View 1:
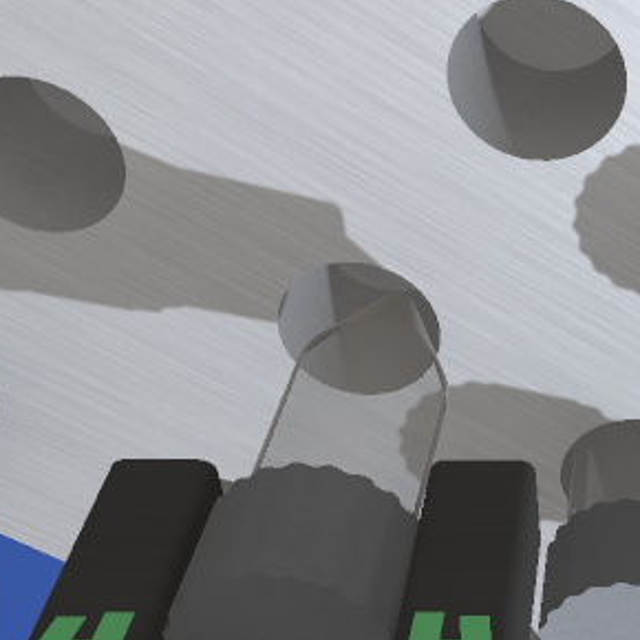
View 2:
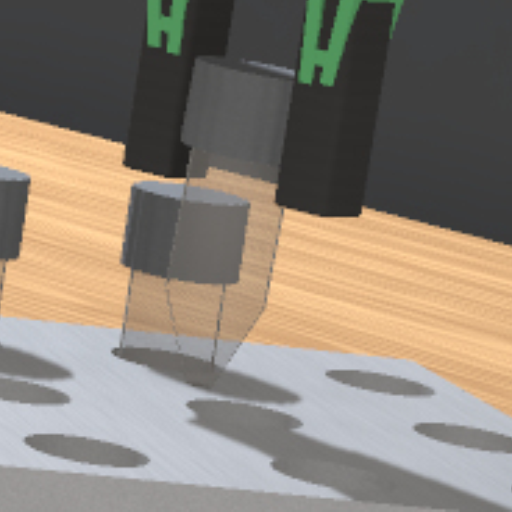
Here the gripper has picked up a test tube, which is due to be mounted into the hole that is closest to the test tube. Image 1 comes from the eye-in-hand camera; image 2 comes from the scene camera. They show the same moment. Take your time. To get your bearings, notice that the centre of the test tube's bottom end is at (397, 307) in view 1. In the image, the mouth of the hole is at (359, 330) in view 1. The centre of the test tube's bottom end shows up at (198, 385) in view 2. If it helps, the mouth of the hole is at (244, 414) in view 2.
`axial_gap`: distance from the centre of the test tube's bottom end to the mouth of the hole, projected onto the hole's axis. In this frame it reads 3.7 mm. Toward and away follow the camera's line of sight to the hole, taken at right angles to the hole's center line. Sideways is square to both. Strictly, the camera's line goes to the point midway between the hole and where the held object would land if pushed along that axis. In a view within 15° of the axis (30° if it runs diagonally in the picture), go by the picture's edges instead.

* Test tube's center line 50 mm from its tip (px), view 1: (292, 629)
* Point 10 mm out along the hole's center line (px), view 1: (343, 380)
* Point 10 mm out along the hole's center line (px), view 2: (253, 354)
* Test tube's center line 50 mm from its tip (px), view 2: (254, 88)
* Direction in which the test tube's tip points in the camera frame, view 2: [-0.17, 0.98, 0.07]
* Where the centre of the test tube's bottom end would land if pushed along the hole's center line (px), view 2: (195, 407)
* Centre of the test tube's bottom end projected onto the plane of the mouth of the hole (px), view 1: (402, 289)

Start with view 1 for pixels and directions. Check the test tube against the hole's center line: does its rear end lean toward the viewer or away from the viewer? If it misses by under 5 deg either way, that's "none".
none

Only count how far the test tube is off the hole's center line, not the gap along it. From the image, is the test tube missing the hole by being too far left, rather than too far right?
No

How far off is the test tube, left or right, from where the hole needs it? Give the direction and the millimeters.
3.4 mm right

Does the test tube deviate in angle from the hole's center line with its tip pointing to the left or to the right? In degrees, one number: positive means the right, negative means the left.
1

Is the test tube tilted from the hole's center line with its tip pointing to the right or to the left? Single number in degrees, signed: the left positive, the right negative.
-1

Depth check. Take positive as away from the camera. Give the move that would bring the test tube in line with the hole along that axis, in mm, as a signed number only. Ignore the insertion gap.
+7.4

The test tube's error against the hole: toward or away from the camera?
Toward
